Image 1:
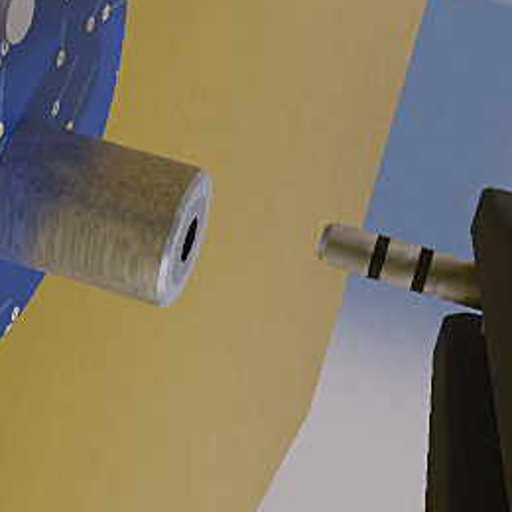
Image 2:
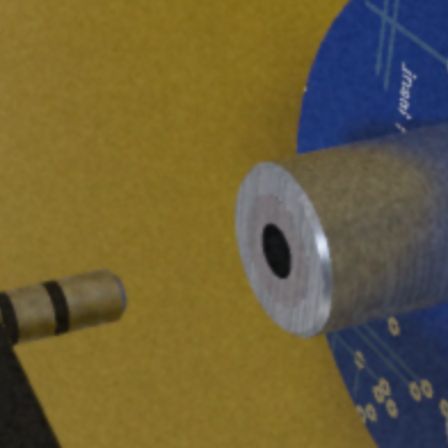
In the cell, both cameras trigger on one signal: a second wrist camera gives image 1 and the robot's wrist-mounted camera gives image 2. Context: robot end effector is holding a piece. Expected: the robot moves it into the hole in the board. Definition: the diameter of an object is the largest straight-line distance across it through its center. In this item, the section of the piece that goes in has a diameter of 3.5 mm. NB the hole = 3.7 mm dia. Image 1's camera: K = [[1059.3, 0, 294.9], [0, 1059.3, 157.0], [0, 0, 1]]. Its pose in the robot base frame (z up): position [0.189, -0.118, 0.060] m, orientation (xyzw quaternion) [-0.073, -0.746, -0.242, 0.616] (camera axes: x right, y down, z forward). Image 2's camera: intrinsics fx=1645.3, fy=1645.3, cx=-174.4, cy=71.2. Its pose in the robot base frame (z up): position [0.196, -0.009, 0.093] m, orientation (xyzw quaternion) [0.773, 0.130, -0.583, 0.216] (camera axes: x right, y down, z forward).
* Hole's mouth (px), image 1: (189, 239)
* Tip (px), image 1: (321, 240)
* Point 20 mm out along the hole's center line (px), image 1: (431, 312)
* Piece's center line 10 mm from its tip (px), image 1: (444, 276)
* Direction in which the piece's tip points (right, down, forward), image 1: [-0.95, -0.27, 0.12]
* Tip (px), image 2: (118, 293)
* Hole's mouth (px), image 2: (277, 250)
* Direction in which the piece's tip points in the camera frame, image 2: [0.96, -0.18, 0.23]
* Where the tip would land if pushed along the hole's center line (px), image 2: (258, 260)
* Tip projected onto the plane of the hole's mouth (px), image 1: (201, 205)
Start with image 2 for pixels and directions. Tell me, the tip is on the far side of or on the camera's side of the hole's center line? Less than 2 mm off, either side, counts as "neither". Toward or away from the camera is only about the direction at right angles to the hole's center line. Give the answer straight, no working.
Far side
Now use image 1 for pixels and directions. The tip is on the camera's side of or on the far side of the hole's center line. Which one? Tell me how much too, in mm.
0.6 mm to the far side
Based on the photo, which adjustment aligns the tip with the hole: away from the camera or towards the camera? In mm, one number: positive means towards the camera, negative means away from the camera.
0.6
